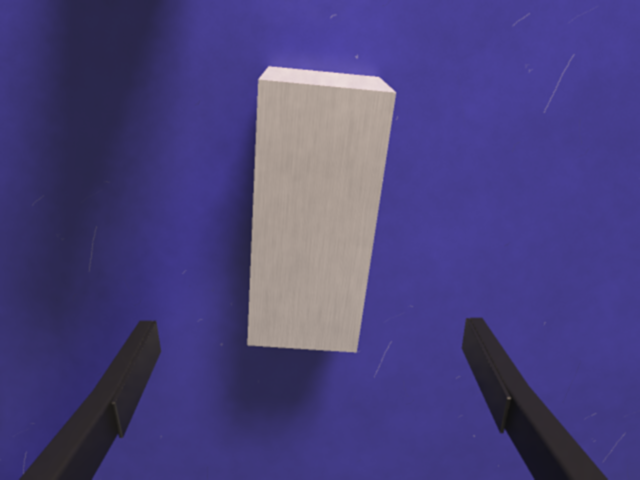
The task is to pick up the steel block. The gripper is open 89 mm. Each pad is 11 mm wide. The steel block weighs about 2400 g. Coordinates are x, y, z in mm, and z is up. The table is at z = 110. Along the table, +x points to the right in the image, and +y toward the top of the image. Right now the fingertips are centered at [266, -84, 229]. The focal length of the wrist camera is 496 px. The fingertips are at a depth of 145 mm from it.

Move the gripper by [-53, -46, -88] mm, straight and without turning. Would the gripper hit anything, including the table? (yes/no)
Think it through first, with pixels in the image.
Path of the gripper's tip: [312, 334] to [203, 308]
Height above the table: 119 mm to 31 mm
After 89 mm, a finger hits the steel block at [319, 301].
Answer: yes
